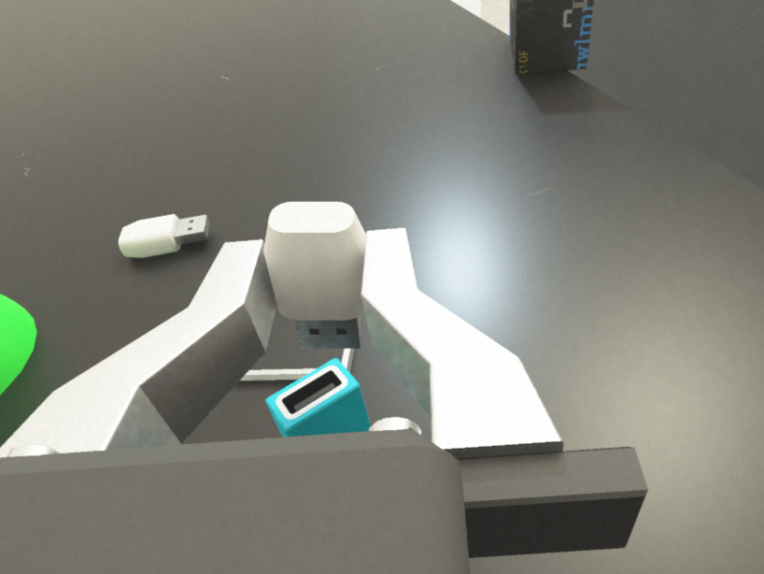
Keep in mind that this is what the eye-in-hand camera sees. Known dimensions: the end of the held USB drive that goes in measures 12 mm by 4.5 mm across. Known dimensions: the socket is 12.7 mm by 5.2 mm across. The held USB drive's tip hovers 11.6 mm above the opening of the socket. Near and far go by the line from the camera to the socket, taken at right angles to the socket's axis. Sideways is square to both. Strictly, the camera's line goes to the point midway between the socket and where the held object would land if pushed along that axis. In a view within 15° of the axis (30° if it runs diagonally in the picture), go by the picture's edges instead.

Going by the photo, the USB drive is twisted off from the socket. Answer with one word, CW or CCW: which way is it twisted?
CW
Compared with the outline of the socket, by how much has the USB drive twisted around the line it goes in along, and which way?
Clockwise, 35°.
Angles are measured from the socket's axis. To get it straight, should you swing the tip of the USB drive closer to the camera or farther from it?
closer
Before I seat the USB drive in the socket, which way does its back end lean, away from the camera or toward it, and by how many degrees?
Toward the camera, by 5 degrees.
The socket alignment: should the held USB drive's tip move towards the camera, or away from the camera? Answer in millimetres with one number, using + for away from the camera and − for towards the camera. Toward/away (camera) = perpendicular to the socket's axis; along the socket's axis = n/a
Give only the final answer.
-1.2
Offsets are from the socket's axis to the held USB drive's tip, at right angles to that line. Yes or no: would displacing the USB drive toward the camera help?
Yes
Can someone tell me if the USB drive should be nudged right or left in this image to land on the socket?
It should be nudged left.
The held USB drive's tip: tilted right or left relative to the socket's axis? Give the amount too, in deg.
left, 5°
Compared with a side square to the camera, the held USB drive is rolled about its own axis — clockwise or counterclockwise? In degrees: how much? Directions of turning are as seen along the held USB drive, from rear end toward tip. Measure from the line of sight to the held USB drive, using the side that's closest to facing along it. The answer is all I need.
clockwise, 12°
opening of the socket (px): (312, 391)
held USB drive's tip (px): (331, 340)
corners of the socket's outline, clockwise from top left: (280, 399), (331, 369), (343, 383), (291, 415)
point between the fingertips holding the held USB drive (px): (321, 262)
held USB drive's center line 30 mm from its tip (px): (313, 229)
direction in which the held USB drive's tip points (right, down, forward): [-0.03, 0.70, 0.71]
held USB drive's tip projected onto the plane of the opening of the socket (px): (342, 375)
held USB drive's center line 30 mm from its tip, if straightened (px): (296, 224)
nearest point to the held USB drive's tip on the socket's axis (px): (299, 357)
